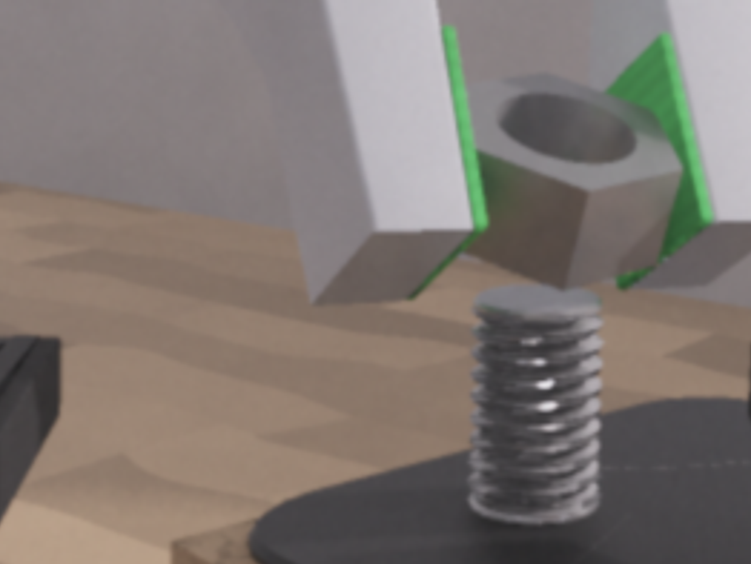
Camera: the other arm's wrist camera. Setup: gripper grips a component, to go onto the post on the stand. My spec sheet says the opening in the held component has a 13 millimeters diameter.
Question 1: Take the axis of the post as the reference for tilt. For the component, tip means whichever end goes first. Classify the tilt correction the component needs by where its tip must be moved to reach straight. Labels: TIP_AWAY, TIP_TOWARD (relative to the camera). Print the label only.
TIP_TOWARD
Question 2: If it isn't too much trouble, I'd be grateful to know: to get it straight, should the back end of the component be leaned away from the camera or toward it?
Away
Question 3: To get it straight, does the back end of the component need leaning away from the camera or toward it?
Away from the camera
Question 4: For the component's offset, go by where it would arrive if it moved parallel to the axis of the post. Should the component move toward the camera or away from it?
toward
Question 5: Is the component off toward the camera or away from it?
away
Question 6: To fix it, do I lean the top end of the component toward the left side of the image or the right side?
Left side
